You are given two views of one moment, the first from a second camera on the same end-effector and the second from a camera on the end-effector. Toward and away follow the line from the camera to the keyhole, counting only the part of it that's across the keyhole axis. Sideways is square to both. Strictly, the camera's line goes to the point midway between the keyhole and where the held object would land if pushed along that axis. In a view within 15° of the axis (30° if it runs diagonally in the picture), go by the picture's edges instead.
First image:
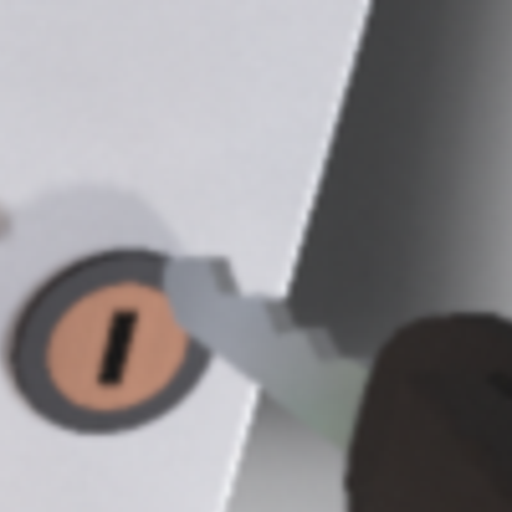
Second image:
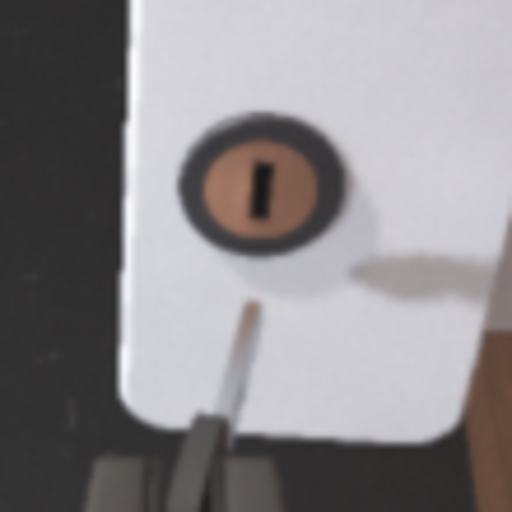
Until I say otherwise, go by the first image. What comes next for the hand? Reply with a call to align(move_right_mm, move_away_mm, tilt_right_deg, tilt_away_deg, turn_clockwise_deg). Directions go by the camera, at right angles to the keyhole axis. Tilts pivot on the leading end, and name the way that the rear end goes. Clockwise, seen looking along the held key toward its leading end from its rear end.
align(-8.4, 8.1, -6, -7, 3)
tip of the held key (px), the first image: (174, 270)
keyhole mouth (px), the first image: (117, 348)
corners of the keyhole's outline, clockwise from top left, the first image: (113, 309), (139, 310), (121, 385), (95, 384)
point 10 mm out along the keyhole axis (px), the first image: (155, 395)
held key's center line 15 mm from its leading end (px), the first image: (276, 342)
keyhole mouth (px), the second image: (261, 191)
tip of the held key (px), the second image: (256, 311)
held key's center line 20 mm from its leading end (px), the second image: (227, 418)
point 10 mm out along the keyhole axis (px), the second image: (262, 238)
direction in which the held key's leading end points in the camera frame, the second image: [0.20, -0.62, 0.76]
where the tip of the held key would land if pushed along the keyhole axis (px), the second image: (255, 271)
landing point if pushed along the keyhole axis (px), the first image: (139, 235)
